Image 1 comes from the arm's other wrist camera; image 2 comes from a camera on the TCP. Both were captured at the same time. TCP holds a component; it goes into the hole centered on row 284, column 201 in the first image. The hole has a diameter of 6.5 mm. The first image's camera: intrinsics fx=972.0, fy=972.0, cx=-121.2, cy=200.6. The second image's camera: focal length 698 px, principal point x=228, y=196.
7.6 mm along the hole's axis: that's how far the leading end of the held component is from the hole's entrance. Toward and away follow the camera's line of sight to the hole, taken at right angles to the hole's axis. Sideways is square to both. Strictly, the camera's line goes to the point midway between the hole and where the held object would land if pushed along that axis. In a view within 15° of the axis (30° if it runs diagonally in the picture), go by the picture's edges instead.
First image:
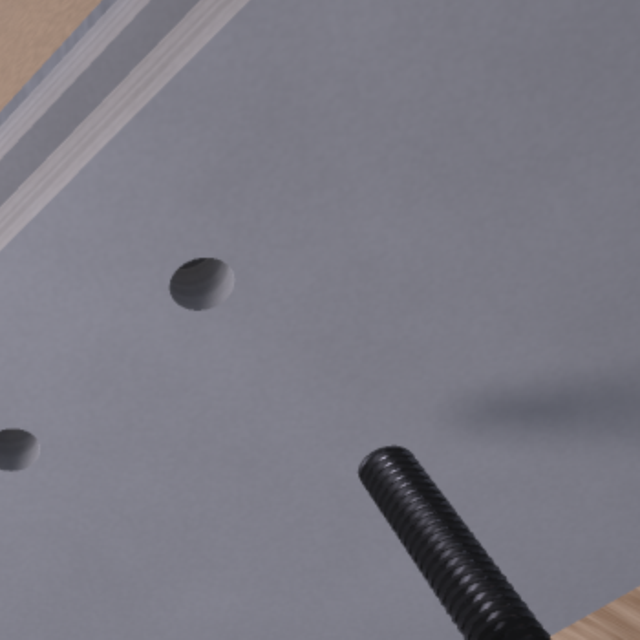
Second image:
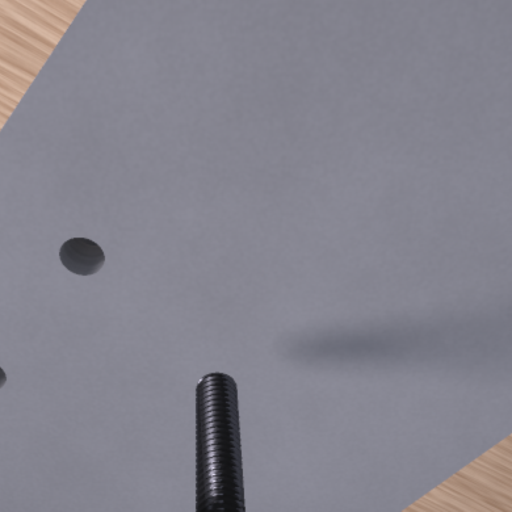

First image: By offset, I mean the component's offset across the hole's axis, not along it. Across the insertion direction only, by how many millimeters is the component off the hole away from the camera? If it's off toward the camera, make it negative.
+24.5 mm
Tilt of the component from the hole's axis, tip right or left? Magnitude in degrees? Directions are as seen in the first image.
Left, 4.5°
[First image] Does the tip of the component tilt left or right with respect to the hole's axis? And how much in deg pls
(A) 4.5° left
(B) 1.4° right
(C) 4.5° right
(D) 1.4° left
A
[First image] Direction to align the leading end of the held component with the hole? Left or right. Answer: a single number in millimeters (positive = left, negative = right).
7.8
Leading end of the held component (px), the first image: x=385, y=465
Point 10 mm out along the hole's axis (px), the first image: x=228, y=344
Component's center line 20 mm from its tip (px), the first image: x=502, y=633
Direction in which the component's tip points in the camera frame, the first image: [-0.04, -0.47, 0.88]
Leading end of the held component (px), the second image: x=216, y=387
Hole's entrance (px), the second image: x=82, y=256
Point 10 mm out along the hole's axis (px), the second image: x=64, y=299
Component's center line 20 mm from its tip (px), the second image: x=220, y=506
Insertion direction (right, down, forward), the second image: [0.04, -0.48, 0.87]
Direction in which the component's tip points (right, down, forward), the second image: [-0.04, -0.47, 0.88]
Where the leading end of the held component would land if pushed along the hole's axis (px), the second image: x=219, y=350
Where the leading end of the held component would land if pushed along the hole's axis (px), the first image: x=356, y=415
